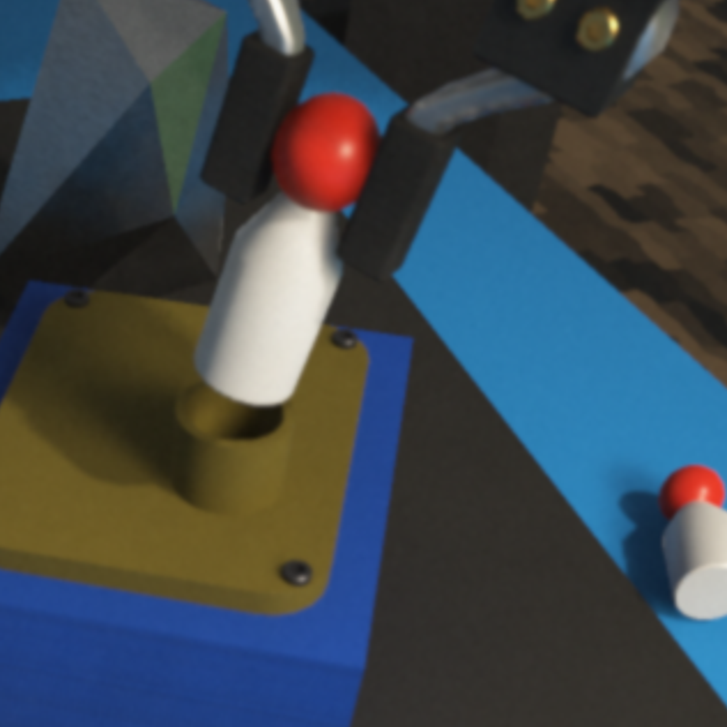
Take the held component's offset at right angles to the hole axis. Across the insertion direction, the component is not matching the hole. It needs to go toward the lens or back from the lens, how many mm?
Back from the lens, 10.3 mm.
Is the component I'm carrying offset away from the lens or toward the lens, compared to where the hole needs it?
It's offset toward the lens.
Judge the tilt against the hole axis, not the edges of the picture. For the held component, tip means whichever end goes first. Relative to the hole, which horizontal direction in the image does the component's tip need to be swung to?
Right
